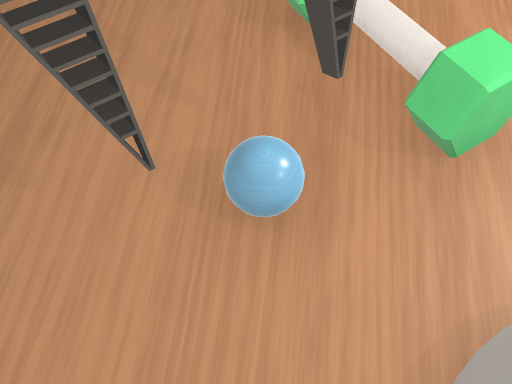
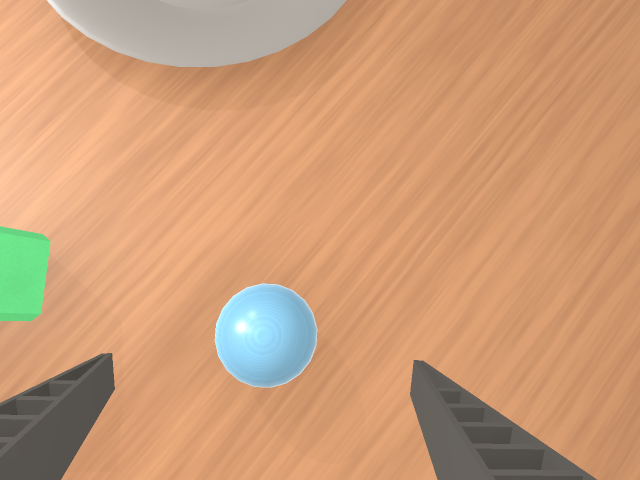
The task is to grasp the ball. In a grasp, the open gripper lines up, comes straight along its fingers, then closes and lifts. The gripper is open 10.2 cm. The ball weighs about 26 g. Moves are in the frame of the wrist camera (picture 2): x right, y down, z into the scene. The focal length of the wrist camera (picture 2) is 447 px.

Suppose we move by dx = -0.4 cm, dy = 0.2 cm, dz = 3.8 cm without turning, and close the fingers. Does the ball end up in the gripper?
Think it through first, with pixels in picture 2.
Open fingertips: (145, 350) and (384, 356)
Their height above the table: 2.2 cm
Way in: clear.
The fingers overlap it by 1.8 cm from their tips.
Width at the pads: 4.2 cm
Once gripped, the pads press on it about 10° from head-on.
Weight: about 26 g
Center of mass: (266, 334)
The pads can hold that.
Answer: Yes
